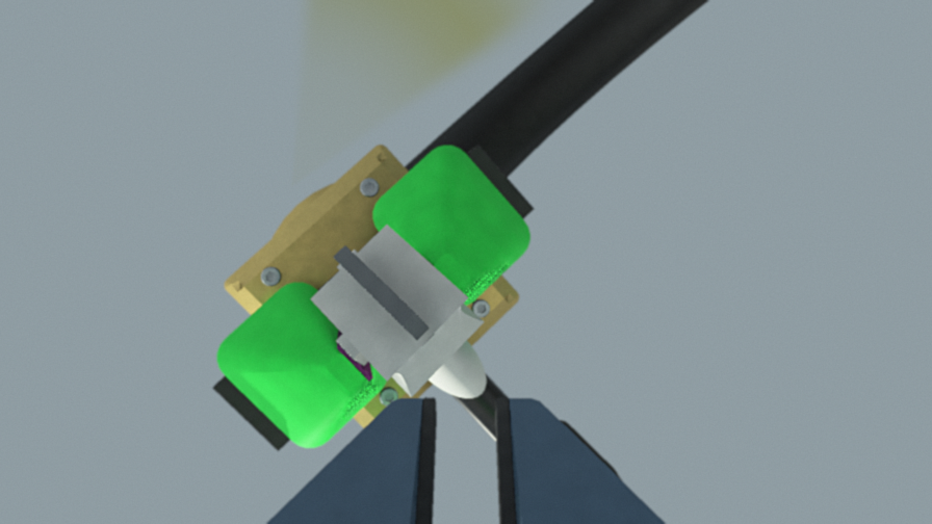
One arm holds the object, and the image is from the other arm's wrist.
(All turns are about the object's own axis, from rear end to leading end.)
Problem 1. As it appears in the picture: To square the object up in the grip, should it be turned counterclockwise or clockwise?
Clockwise
